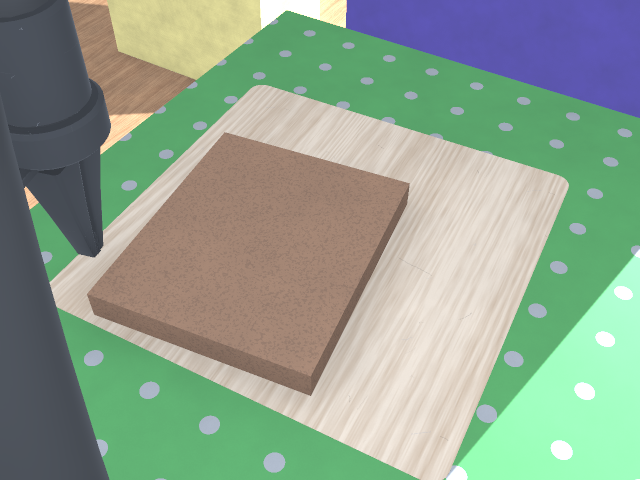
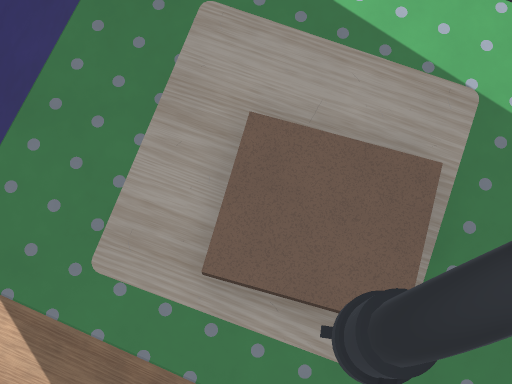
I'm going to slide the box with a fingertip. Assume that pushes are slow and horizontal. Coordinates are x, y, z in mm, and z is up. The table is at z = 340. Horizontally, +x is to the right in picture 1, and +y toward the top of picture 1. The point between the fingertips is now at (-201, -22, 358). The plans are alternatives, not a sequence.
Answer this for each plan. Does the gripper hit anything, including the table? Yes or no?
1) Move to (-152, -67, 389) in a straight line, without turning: No
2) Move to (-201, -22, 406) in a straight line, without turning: No
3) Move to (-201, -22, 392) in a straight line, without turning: No
